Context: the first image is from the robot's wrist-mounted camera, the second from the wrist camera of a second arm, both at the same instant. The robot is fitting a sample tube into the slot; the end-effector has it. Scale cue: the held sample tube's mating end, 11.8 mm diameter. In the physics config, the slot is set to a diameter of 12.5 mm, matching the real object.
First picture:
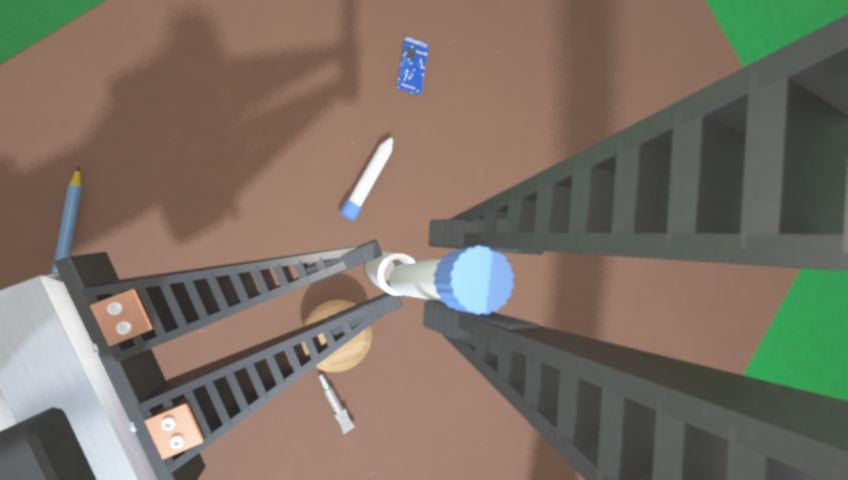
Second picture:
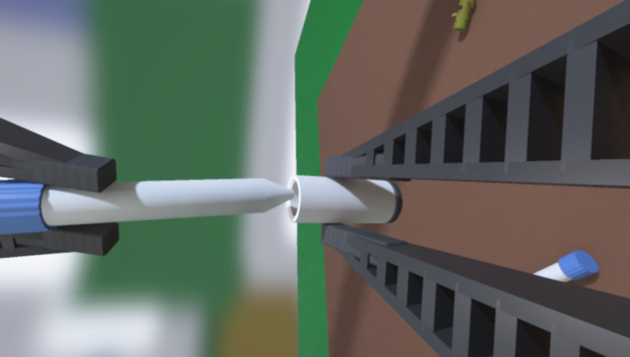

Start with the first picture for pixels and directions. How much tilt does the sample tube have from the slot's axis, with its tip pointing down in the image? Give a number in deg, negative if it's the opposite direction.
5

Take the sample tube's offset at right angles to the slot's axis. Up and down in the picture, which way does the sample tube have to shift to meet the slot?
Up

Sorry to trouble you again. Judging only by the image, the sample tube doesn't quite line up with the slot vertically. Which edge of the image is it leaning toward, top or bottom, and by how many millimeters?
Bottom, 1.9 mm
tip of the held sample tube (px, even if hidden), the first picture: [398, 279]
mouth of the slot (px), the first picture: [398, 274]
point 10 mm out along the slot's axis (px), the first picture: [404, 276]
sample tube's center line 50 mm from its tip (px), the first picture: [436, 279]
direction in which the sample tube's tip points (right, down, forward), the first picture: [-0.27, 0.10, 0.96]
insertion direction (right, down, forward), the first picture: [-0.27, 0.01, 0.96]
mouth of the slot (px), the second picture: [292, 198]
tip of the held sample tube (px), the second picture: [293, 194]
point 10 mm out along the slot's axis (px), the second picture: [265, 197]
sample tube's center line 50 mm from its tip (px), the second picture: [133, 201]
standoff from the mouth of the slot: 0.3 mm
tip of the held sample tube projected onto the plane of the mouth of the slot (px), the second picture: [293, 194]
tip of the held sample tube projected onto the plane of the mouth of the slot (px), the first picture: [398, 279]
